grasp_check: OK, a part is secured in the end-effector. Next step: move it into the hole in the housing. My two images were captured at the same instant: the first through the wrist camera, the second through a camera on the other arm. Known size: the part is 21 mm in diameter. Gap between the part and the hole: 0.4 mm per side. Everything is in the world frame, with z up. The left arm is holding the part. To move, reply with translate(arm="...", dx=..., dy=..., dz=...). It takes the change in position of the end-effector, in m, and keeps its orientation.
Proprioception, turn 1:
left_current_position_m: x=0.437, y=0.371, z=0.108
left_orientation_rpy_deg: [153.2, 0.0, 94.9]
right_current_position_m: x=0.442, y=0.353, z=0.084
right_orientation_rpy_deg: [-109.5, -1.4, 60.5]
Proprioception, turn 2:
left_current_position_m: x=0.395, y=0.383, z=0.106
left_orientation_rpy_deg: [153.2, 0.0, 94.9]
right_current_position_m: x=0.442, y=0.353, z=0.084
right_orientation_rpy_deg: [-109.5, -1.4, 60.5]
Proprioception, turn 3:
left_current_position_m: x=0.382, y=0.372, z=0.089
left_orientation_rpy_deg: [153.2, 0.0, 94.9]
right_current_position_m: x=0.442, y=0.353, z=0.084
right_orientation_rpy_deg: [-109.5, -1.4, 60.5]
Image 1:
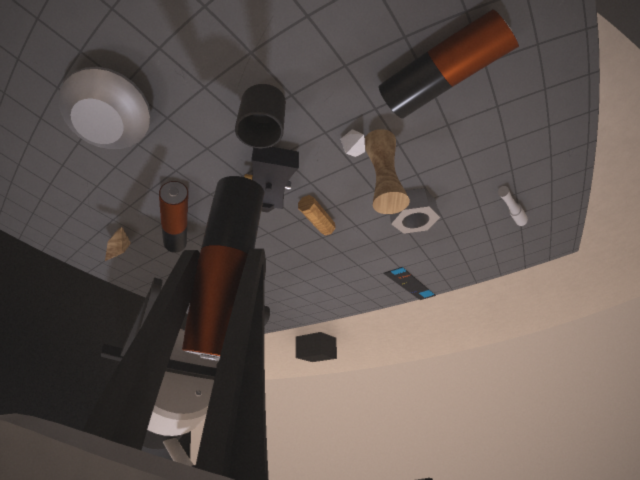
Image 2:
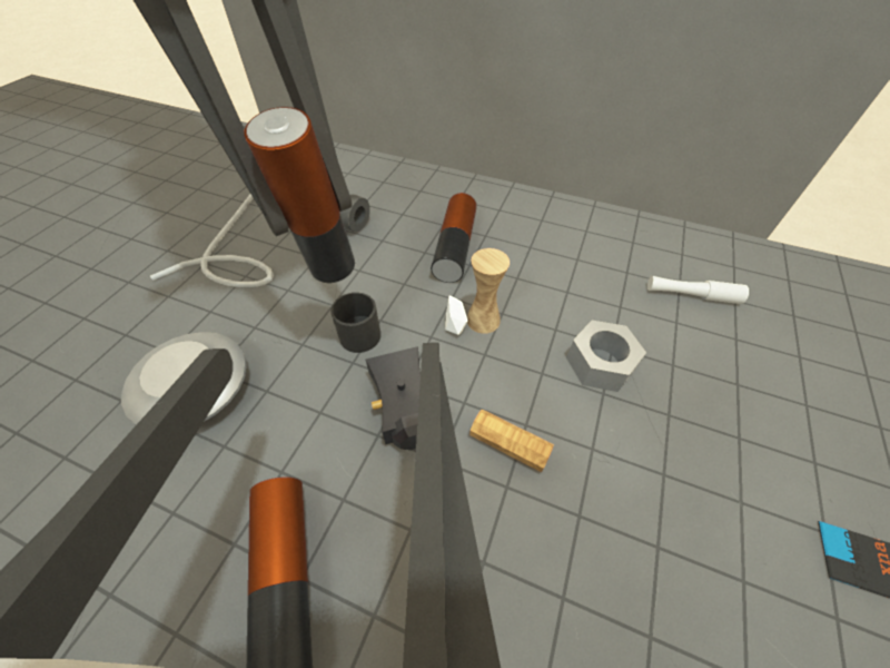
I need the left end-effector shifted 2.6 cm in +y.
translate(arm="left", dx=0.000, dy=0.026, dz=0.000)
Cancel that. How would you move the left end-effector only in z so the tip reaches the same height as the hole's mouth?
translate(arm="left", dx=0.000, dy=0.000, dz=-0.035)
